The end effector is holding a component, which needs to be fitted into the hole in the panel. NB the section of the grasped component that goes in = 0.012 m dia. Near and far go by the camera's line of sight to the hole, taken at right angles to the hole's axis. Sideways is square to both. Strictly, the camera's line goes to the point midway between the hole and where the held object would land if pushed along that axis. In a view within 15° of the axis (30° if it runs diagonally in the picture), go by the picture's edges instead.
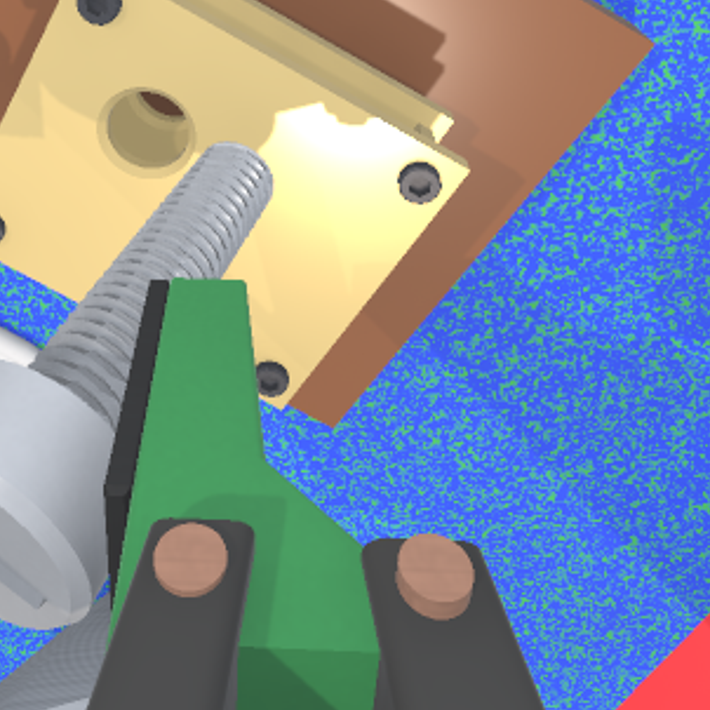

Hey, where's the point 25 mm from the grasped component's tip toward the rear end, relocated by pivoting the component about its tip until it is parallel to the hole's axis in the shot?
[211, 279]
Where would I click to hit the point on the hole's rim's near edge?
[159, 98]
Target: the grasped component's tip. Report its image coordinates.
[237, 174]
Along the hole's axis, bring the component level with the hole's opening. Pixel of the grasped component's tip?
[245, 141]
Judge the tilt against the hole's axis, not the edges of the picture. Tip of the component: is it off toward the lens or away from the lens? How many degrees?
Toward the lens, 13°
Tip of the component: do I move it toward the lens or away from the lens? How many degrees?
Away from the lens, 13°
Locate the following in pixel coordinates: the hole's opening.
[146, 134]
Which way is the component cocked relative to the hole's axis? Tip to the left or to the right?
right
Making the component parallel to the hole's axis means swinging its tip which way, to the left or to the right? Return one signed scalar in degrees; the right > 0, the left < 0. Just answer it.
-13
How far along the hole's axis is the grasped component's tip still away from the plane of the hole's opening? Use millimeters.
10.9 mm
